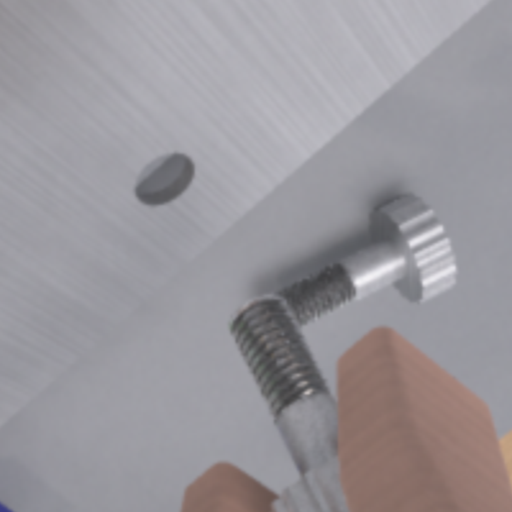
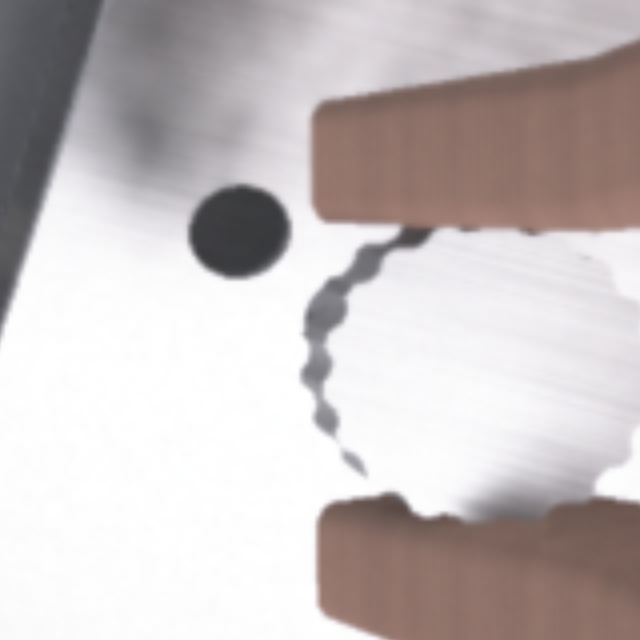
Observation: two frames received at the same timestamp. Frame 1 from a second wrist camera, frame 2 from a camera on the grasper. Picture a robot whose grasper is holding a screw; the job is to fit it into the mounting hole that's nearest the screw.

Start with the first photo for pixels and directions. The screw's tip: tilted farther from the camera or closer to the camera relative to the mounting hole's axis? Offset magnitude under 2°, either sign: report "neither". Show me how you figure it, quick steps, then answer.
Tip at [256, 313]
20 mm back along its center line: [324, 449]
If it were straight, that would be at [340, 433]
The difference has a component of 6.0 px farther from the camera
At about 3.87 px/mm, that's 6.0 / 3.87 = 1.6 mm
Its back end leans asin(1.6 / 20) = 5° that way, so its tip points closer to the camera
Final answer: closer
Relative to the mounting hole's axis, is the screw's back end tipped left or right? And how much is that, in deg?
left, 7°
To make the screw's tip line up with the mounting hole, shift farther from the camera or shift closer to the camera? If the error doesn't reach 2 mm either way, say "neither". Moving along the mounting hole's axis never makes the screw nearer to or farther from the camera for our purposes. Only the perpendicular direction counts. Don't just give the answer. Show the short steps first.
The first photo: tip at [256, 313], mounting hole at [164, 179]
The second photo: tip at [354, 322], mounting hole at [239, 232]
Let g be the gap along the axis, d the offset away from the first photo's camera, and s the offset to the right in the first photo
s ≈ -0.2 mm
In the first photo it looks 19.3 mm out along the axis: 0.77 g + 0.64 d = 19.3
In the second photo it looks 10.7 mm out along the axis: 0.29 g - 0.9 d + 0.34 s = 10.7
Solving: g = 27.6 mm, d = -3.1 mm
Final answer: farther
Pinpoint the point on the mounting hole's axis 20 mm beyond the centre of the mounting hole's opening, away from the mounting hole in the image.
[235, 281]
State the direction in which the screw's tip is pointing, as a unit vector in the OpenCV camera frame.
[-0.42, -0.83, 0.36]
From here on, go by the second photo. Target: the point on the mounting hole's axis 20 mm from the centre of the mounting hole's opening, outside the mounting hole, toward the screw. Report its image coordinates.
[292, 284]
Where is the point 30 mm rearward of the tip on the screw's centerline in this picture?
[477, 370]
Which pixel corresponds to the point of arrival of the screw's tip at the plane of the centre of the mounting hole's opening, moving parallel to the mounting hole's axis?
[272, 244]
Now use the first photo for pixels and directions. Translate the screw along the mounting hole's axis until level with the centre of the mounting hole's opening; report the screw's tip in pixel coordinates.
[154, 167]
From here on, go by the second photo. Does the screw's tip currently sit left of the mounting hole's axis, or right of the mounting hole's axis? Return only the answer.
right
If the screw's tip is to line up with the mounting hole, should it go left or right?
left
